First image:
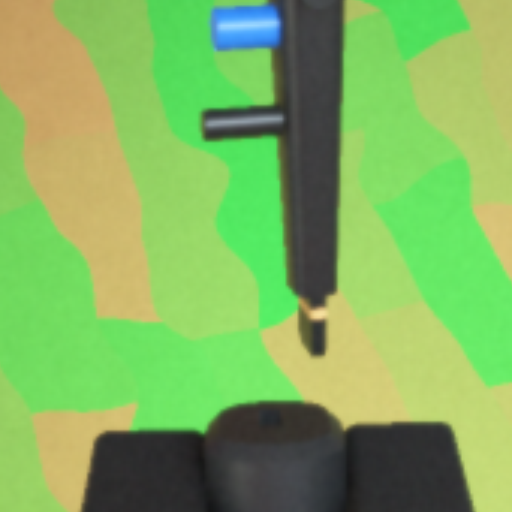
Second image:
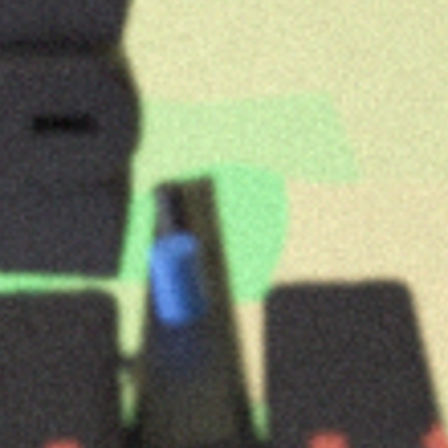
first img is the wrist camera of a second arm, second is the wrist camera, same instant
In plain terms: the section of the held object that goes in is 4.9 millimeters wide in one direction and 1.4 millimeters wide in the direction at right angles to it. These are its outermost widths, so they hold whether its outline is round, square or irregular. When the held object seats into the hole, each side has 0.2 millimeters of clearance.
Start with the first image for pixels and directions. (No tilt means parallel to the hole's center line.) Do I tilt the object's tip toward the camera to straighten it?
Yes.
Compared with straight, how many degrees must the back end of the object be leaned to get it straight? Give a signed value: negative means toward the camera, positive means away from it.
+7°
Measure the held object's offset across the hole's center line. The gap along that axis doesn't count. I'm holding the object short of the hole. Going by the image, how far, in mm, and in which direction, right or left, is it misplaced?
3.8 mm, right
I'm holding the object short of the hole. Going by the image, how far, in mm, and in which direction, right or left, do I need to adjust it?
3.8 mm, left
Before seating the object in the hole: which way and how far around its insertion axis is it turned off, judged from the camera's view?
counterclockwise 12°
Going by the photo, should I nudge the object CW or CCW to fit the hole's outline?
Nudge it 12° CW.
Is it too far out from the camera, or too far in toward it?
Too far out from the camera, 9.8 mm.
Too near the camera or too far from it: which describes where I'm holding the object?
Too far from it.
